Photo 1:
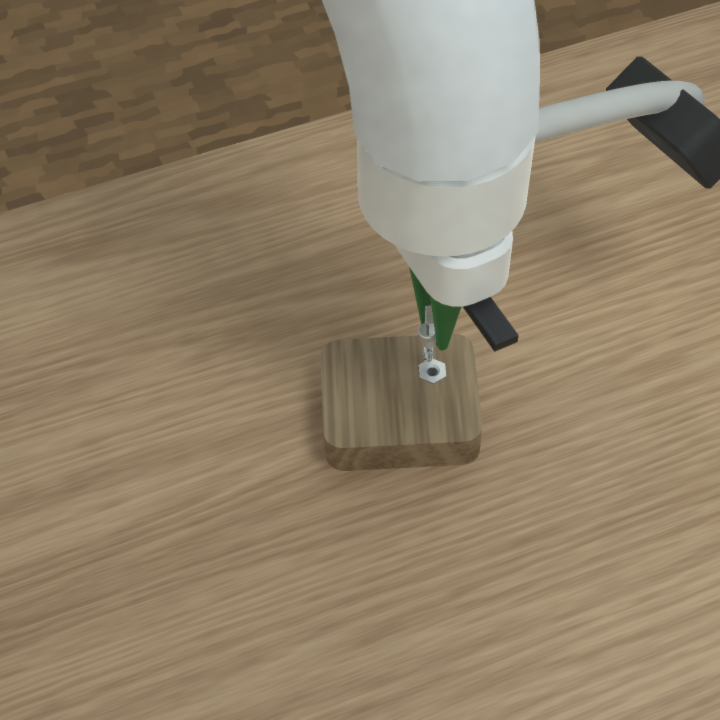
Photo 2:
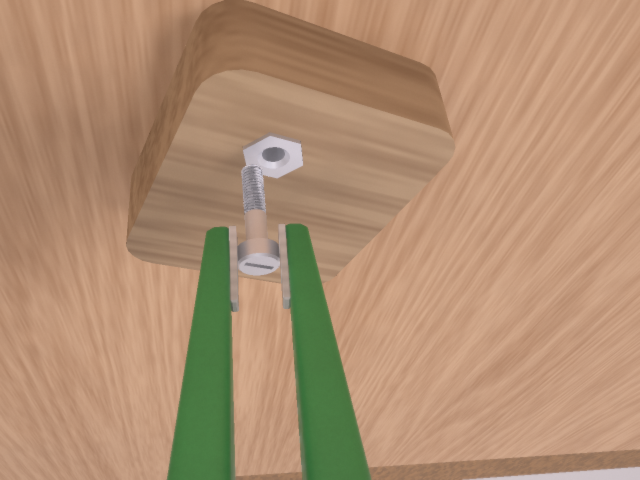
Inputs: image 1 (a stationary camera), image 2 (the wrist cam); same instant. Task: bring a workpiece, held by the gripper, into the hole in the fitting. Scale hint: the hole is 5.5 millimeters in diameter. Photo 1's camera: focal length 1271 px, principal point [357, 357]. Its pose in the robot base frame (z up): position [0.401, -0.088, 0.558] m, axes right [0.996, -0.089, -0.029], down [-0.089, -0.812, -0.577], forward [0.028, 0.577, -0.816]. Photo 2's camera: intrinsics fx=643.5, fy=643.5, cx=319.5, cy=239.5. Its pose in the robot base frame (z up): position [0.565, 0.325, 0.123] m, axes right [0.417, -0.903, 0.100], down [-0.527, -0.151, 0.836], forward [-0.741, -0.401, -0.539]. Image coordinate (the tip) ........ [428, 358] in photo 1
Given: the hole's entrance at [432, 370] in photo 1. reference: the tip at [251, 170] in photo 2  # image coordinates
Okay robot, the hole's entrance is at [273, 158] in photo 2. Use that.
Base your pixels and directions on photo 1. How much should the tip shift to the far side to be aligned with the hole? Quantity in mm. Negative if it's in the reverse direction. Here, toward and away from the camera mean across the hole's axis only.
-4.8
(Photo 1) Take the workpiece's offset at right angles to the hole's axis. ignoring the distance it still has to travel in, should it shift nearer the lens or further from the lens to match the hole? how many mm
nearer the lens, 4.8 mm
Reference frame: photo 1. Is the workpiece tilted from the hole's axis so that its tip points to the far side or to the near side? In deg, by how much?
Far side, 1.9°
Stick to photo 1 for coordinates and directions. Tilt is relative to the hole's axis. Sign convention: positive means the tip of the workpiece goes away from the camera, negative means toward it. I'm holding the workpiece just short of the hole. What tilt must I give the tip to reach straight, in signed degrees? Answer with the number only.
-1.9
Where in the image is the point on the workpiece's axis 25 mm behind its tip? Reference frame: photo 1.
[427, 330]
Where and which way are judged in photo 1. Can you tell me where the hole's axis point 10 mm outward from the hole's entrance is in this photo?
[432, 359]
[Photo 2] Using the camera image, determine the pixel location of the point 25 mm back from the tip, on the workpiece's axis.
[259, 263]
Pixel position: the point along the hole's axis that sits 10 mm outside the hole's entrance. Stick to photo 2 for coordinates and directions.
[276, 191]
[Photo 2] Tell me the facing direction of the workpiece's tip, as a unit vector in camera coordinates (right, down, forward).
[-0.11, -0.86, 0.51]
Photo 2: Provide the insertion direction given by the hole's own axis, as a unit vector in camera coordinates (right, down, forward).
[-0.10, -0.84, 0.54]
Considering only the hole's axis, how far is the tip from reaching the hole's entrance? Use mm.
3.7 mm
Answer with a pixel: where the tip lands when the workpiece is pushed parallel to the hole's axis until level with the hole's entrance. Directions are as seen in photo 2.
[251, 158]
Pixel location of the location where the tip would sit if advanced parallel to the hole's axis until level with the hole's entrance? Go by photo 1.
[428, 362]
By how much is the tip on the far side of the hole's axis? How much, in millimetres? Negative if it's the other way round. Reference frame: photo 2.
-0.5
